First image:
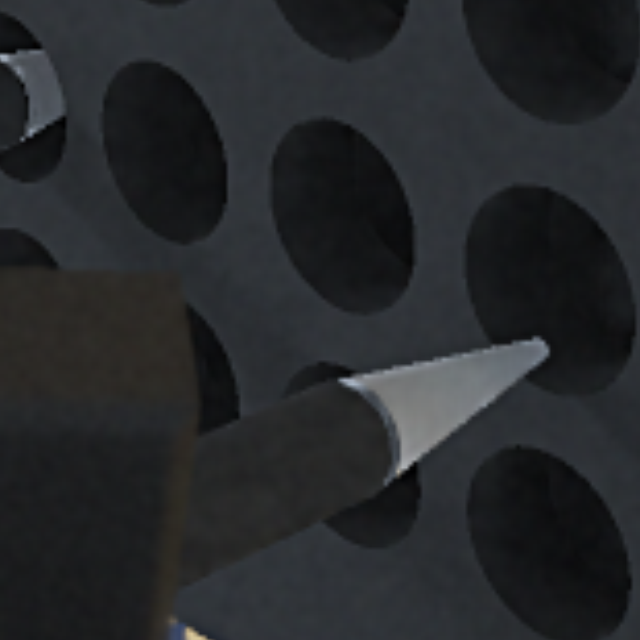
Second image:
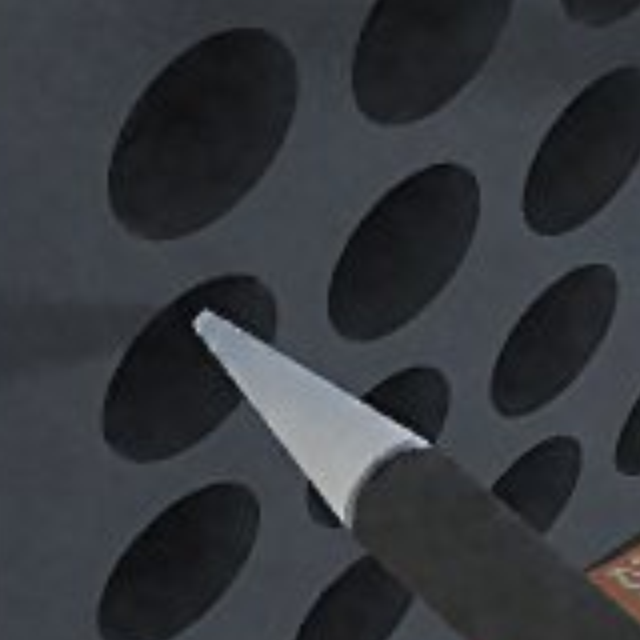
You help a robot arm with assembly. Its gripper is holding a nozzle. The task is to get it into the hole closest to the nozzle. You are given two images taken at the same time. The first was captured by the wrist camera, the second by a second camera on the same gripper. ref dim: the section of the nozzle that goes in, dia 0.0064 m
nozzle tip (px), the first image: (539, 348)
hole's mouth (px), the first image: (547, 291)
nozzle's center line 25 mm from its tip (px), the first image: (238, 489)
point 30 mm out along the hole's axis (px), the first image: (162, 469)
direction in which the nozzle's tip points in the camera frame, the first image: [0.78, -0.30, 0.55]
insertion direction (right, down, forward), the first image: [0.80, -0.32, 0.51]
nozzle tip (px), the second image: (202, 320)
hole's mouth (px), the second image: (192, 369)
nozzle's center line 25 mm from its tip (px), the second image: (505, 590)
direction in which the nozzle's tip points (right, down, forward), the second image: [-0.73, -0.61, 0.31]
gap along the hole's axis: 0.2 mm
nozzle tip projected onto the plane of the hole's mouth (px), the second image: (200, 318)
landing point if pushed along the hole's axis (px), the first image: (541, 348)
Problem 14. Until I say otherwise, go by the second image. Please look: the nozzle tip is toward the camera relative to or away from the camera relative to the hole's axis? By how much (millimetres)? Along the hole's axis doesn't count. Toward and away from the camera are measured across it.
toward, 2.8 mm
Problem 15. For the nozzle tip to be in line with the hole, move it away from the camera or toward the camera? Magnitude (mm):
away, 2.8 mm
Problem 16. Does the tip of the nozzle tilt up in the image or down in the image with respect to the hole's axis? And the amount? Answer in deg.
up, 3°
